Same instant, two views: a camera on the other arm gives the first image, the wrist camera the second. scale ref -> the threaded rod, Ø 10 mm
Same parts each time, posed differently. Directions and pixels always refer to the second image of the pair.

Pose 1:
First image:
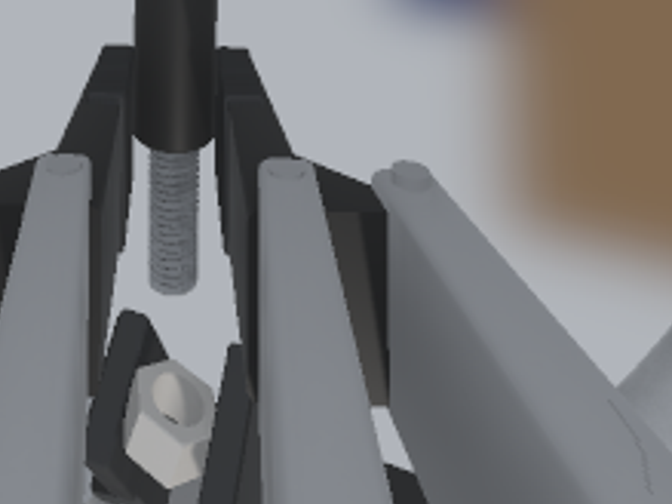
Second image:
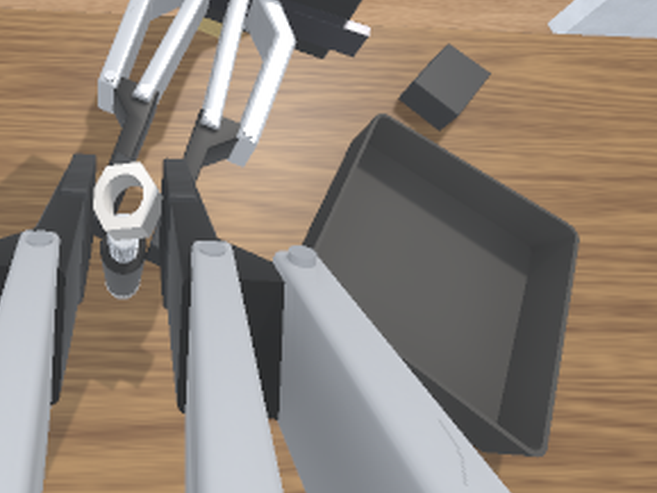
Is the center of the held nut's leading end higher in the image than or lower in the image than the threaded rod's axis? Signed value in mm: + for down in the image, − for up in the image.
-1.9
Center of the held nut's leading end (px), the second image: (132, 206)
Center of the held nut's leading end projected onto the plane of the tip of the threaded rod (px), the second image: (131, 223)

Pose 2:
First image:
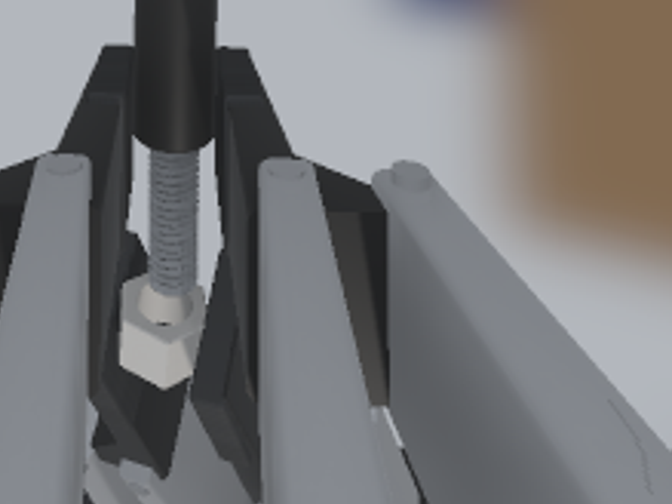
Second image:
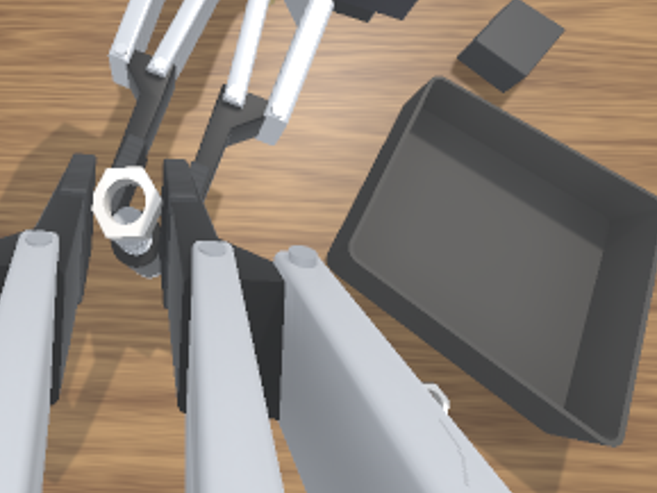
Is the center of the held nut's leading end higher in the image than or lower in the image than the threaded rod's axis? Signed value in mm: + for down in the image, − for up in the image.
-4.8
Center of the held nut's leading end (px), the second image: (130, 206)
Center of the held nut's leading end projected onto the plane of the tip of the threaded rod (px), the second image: (130, 206)

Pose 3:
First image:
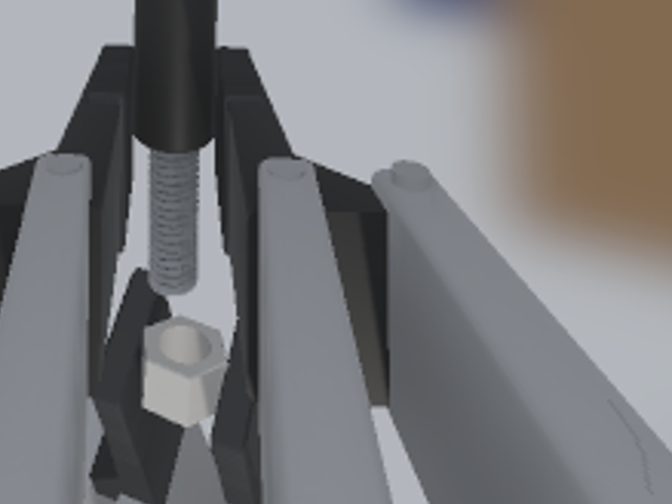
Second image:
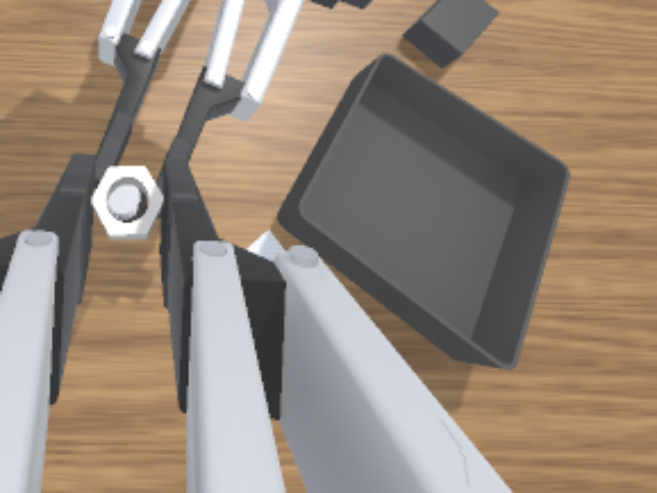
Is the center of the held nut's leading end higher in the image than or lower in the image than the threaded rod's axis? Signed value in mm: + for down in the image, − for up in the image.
3.4
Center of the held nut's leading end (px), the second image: (127, 206)
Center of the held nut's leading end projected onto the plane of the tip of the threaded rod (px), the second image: (127, 209)

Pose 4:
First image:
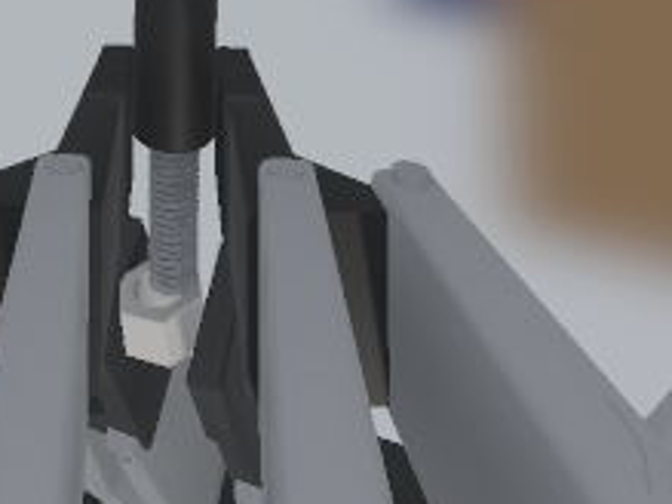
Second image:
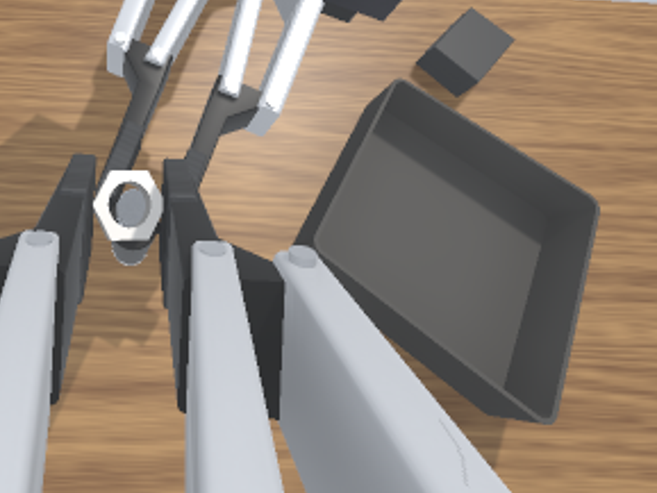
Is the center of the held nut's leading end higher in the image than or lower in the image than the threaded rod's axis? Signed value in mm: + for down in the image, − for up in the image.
-0.4
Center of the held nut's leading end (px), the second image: (125, 205)
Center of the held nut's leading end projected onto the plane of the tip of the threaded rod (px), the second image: (125, 206)
